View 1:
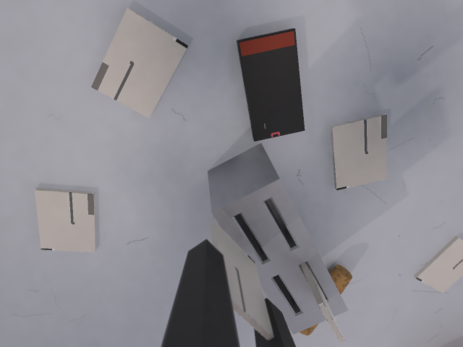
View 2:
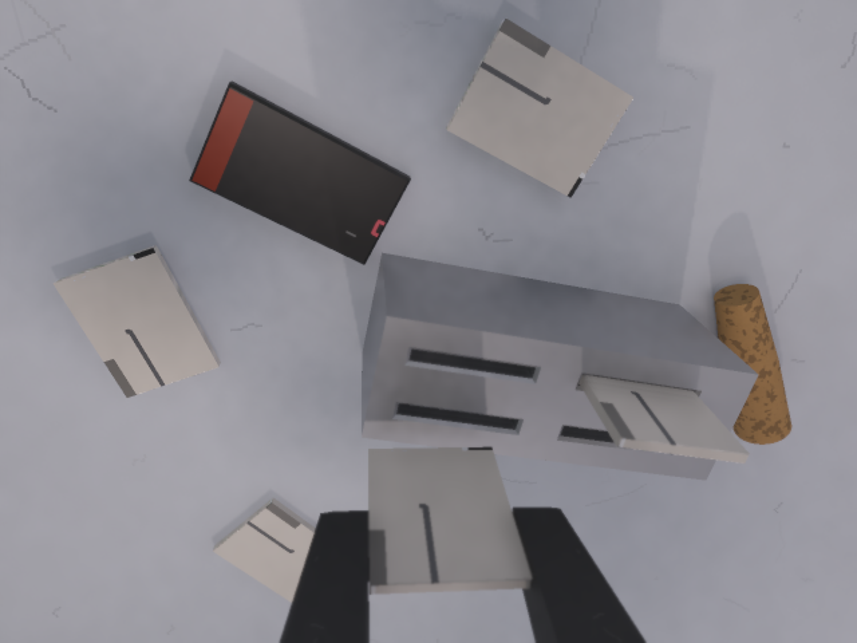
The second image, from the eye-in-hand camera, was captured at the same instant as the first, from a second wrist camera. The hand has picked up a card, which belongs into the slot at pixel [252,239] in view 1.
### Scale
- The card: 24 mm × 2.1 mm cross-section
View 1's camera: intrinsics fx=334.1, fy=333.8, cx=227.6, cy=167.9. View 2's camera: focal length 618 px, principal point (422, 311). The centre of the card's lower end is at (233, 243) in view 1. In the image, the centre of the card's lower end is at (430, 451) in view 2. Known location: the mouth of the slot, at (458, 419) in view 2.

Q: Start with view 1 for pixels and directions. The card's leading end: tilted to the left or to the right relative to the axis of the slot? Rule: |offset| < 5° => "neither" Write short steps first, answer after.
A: Leading end at (233, 243)
30 mm back along its center line: (245, 312)
If it were straight, that would be at (245, 312)
The difference has a component of 0.4 px to the right
At about 3.6 px/mm, that's 0.4 / 3.6 = 0.1 mm
Its back end leans asin(0.1 / 30) = 0° that way
So: neither
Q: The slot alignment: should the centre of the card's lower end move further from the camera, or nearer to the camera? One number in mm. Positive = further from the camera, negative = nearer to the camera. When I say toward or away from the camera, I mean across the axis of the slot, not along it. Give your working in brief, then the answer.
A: View 1: leading end at (233, 243), slot at (252, 239)
View 2: leading end at (430, 451), slot at (458, 419)
Let g be the gap along the axis, d the offset away from view 1's camera, and s the offset to the right in view 1
s ≈ -7.0 mm
In view 1 it looks -0.3 mm out along the axis: 0.63 g + 0.78 d + 0.03 s = -0.3
In view 2 it looks -6.9 mm across the axis (right is positive): 0.75 d + 0.66 s = -6.9
Solving: g = 3.6 mm, d = -3.0 mm
So: 3.0
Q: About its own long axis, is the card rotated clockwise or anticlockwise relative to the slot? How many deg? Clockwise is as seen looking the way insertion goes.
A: 9° anticlockwise
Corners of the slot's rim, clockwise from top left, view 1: (234, 217), (240, 214), (268, 260), (262, 262)
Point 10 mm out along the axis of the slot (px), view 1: (256, 257)
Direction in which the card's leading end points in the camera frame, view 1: [-0.10, -0.43, 0.90]
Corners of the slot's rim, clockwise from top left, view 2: (399, 405), (519, 421), (516, 432), (396, 416)
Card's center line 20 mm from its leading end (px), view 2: (442, 527)
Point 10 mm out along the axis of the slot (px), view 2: (466, 450)
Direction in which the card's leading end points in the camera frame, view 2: [-0.09, -0.42, 0.90]
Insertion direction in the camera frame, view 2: [-0.08, -0.42, 0.90]
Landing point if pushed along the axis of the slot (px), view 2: (428, 440)
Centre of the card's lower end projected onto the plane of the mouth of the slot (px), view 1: (232, 237)
